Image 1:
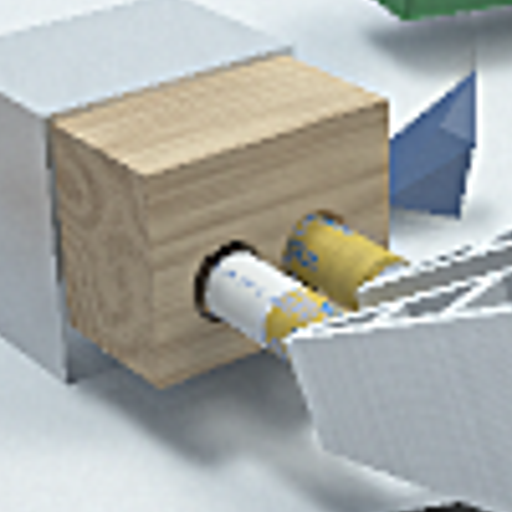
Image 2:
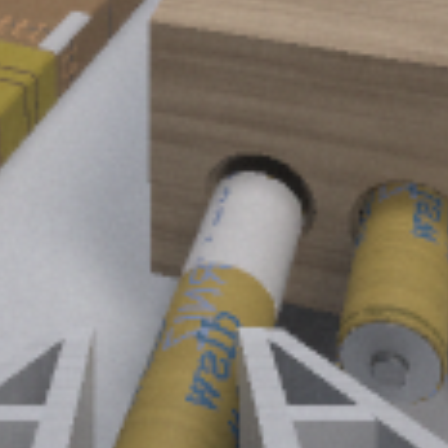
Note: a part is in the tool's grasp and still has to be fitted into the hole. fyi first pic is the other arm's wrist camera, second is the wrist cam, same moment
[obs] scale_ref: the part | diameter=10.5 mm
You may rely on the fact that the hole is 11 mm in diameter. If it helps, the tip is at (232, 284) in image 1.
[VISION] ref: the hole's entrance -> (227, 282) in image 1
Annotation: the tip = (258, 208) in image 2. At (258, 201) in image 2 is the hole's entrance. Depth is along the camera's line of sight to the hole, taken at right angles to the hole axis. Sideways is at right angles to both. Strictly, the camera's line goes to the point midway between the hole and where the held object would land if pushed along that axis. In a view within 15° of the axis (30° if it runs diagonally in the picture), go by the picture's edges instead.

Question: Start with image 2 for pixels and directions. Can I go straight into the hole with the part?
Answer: Yes. It's lined up and straight, so guide it straight in.
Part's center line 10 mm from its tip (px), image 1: (272, 308)
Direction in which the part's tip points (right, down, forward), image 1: [-0.61, -0.32, 0.73]
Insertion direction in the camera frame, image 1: [-0.61, -0.32, 0.73]
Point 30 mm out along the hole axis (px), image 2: (188, 415)
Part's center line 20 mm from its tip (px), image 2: (213, 342)
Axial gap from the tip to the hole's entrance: 1.2 mm
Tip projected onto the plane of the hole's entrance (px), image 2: (260, 202)
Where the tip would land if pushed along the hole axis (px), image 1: (228, 282)
